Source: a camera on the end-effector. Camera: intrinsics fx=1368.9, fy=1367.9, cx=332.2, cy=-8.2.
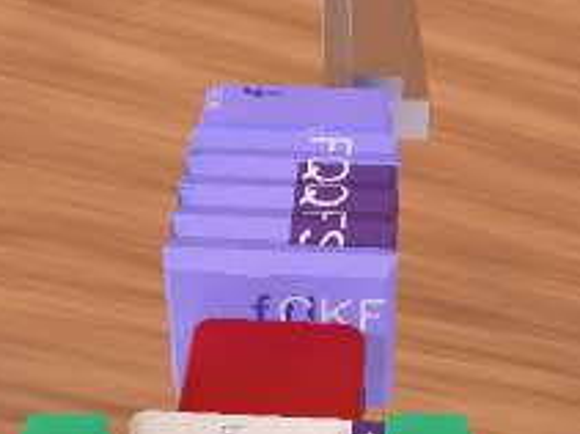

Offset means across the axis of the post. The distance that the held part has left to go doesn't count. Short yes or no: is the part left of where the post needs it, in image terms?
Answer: Yes

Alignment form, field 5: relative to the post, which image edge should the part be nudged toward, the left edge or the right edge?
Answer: Right edge

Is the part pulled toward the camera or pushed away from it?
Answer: pulled

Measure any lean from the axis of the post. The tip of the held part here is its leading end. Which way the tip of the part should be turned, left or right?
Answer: It should be turned to the left.

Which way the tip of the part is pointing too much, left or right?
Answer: It points too much to the right.

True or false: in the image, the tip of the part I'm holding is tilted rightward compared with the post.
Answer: True
